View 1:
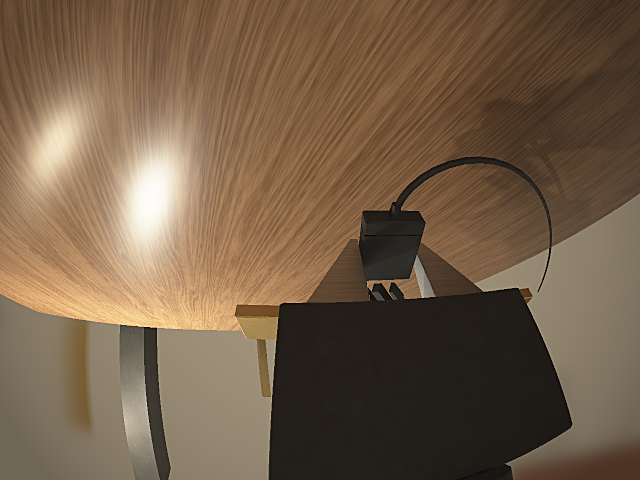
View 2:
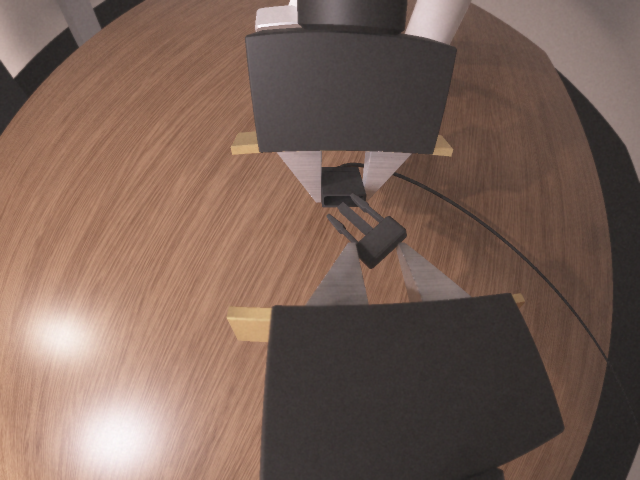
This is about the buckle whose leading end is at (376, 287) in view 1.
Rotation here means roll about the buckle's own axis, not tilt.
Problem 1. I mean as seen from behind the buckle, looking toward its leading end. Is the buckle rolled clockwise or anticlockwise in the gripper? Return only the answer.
anticlockwise
